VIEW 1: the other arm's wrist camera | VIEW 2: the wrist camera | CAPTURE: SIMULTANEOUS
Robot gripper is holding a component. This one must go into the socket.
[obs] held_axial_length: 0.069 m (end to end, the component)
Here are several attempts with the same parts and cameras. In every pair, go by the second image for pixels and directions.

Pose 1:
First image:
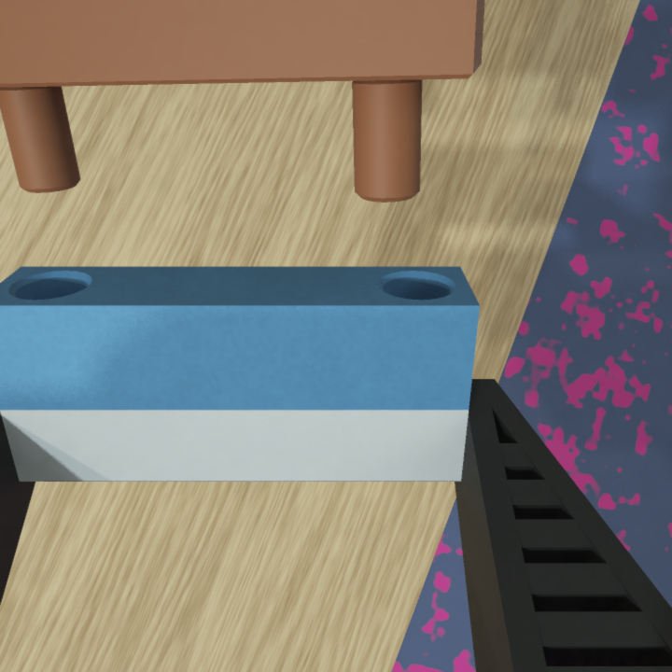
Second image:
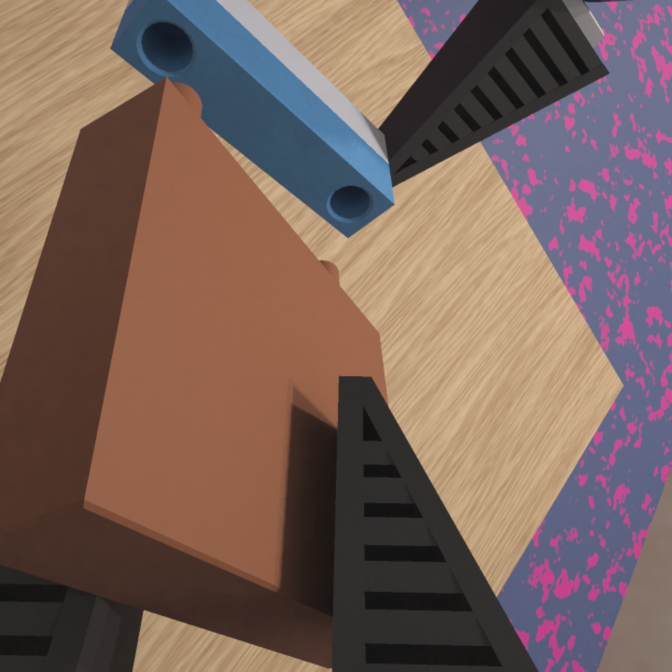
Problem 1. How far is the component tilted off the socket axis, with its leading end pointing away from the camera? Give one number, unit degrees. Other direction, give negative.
-2
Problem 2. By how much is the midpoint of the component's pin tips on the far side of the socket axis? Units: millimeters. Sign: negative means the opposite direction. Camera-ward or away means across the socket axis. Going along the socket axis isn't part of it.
+6.2
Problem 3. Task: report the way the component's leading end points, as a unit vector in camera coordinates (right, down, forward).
[-0.06, -0.79, 0.62]

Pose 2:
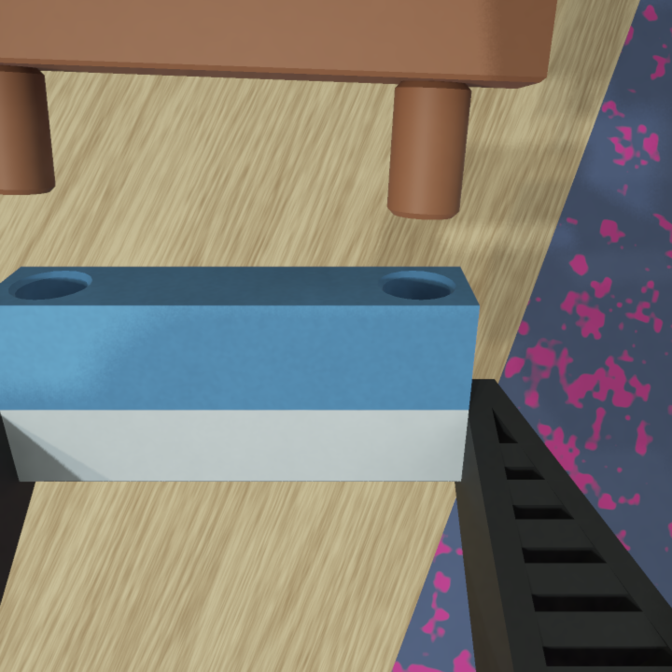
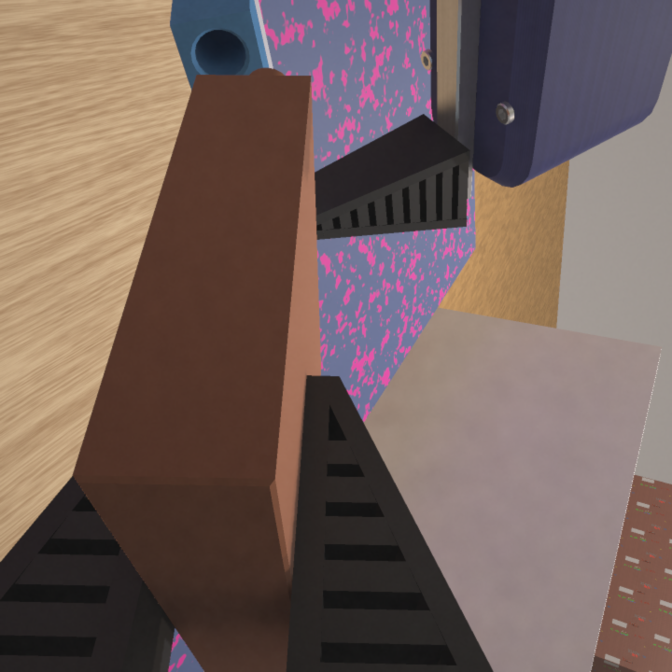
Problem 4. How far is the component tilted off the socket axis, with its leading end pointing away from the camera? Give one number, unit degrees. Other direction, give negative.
+1
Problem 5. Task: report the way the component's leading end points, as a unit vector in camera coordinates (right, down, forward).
[0.02, -0.77, 0.64]
